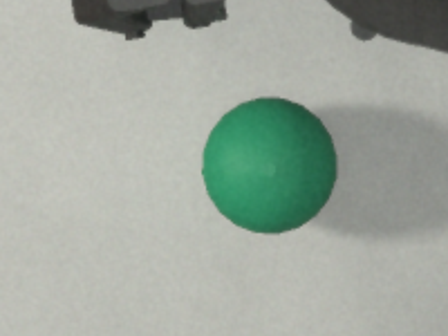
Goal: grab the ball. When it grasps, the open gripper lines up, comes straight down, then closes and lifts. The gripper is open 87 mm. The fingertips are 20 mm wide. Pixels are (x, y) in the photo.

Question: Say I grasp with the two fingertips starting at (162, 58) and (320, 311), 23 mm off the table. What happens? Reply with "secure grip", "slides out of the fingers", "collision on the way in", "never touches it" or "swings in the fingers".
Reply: secure grip
